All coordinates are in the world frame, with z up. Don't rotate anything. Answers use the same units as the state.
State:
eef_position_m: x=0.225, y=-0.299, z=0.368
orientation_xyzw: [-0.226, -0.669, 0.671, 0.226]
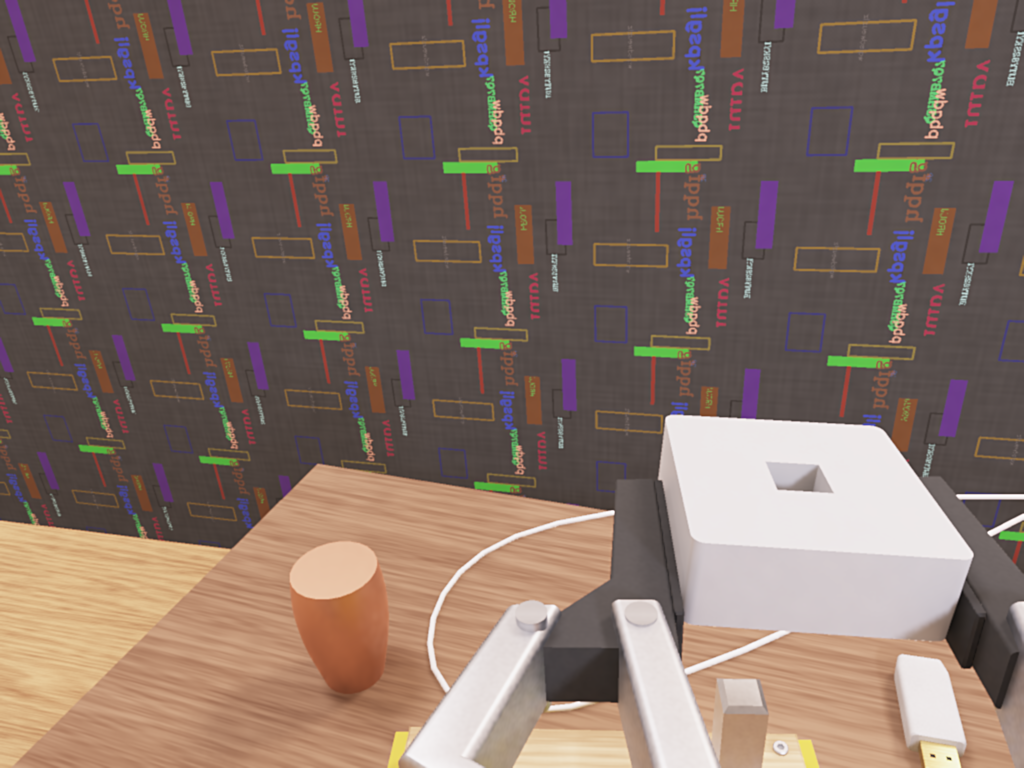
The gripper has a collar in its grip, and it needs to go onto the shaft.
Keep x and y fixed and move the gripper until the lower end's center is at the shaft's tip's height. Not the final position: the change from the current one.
x=0.000, y=0.000, z=-0.032

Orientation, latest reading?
[-0.226, -0.669, 0.671, 0.226]
